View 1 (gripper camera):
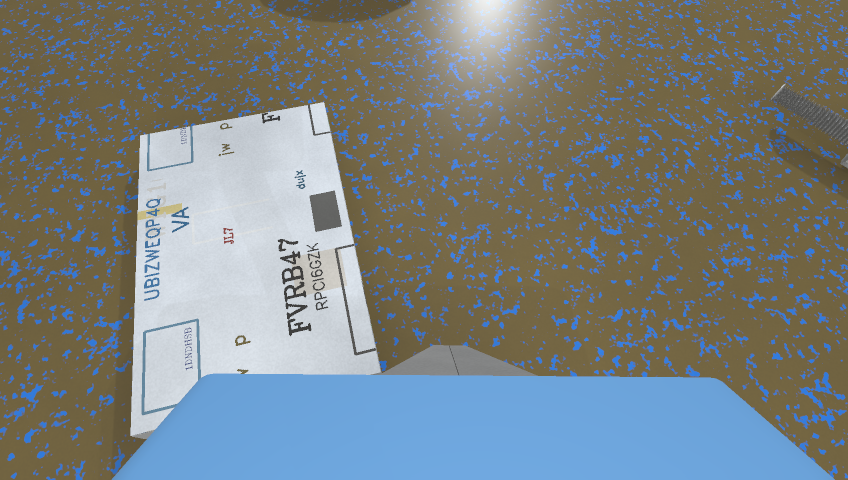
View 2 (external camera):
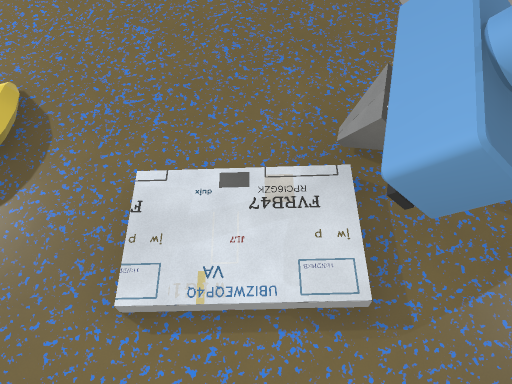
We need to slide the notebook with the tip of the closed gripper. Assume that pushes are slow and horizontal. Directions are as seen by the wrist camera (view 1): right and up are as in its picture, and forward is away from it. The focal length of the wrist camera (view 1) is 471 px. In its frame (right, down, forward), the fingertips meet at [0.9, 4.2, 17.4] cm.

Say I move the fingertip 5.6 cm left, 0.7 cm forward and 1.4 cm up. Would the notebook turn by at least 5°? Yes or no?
Yes
